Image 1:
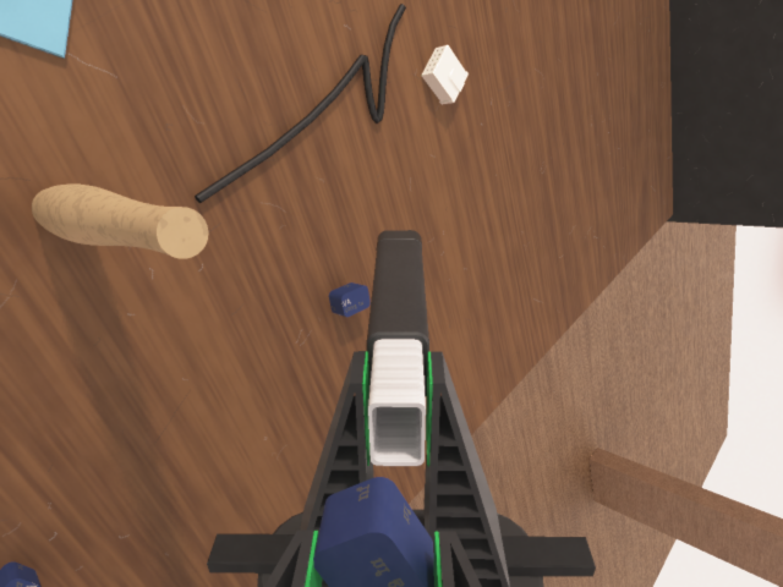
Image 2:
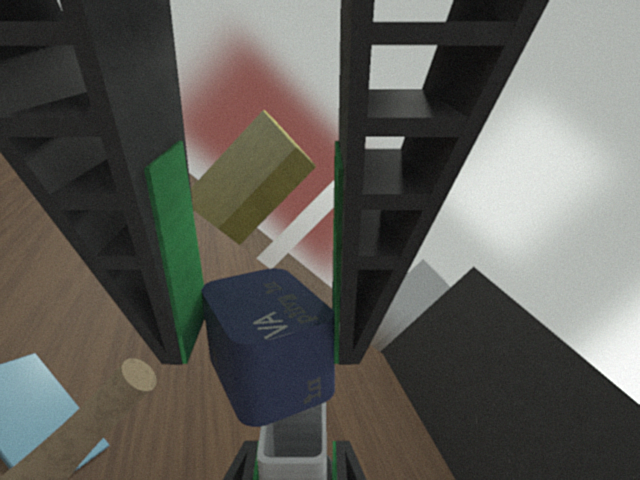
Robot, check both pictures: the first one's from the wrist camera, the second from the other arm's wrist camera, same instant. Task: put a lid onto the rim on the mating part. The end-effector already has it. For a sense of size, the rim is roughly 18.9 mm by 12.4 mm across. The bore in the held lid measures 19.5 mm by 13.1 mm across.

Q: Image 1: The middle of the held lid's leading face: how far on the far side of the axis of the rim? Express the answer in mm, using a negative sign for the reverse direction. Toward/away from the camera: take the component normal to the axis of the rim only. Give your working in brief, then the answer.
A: Image 1: leading end at (379, 523), rim at (397, 435)
Image 2: leading end at (268, 372), rim at (294, 418)
Let g be the gap along the axis, d the offset away from image 1's camera, and s the offset to the right in image 1
s ≈ -3.1 mm
In image 1 it looks 17.0 mm out along the axis: 0.7 g + 0.72 d + 0.01 s = 17.0
In image 2 it looks 7.1 mm out along the axis: 0.65 g - 0.75 d - 0.09 s = 7.1
Solving: g = 17.8 mm, d = 6.3 mm
=> 6.3

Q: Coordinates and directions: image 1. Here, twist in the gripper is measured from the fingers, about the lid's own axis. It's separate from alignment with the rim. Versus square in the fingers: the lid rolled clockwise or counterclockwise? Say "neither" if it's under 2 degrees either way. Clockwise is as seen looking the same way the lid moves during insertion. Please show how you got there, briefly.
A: Across its leading end, its midline runs from (346, 536) to (413, 510)
Square in the fingers, that would run from (341, 522) to (418, 524)
So it's rolled about 28° counterclockwise
=> Counterclockwise

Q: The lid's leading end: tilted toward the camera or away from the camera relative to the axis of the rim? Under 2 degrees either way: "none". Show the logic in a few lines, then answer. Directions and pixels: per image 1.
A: If it were straight, the lid would be seen about 53° from end-on
It's seen about 46° from end-on
Its back end leans 53 - 46 = 7° toward the camera, so its leading end points away from the camera
=> Away

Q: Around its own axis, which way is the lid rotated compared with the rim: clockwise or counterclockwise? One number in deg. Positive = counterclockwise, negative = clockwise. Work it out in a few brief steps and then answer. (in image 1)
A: Across its leading end, its midline runs from (346, 536) to (413, 510)
Matched to the rim, that would run from (341, 522) to (418, 524)
So it's rolled about 28° counterclockwise
=> 28

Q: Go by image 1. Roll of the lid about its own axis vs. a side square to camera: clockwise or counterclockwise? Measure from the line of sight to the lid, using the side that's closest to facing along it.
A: Counterclockwise

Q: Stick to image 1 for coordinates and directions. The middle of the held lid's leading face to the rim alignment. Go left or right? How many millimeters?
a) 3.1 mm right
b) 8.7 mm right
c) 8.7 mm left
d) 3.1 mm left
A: a

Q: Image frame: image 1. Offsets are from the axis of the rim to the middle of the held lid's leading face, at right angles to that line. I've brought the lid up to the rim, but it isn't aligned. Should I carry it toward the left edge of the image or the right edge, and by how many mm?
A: The right edge, 3.1 mm

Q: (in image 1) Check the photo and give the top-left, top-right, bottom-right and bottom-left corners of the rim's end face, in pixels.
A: (367, 402), (425, 402), (424, 465), (370, 465)

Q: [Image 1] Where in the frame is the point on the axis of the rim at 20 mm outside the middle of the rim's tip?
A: (396, 511)

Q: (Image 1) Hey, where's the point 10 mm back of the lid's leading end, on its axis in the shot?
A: (376, 567)

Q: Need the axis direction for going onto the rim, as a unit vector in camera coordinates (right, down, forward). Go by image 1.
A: [0.02, -0.48, 0.88]

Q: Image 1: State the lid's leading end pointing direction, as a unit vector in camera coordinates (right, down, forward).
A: [0.04, -0.37, 0.93]

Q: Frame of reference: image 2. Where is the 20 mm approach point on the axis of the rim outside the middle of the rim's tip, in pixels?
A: (291, 337)

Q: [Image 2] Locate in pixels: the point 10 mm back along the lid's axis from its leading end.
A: (264, 318)

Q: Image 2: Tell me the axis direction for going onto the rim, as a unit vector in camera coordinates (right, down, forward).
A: [0.00, 0.90, 0.44]

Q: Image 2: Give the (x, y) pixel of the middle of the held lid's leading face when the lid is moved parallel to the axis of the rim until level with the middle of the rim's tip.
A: (274, 447)

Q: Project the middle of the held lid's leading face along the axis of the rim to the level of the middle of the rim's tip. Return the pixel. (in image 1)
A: (382, 455)

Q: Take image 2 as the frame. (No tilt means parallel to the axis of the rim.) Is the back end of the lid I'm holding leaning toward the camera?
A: No.

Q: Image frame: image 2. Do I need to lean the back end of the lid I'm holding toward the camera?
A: Yes.
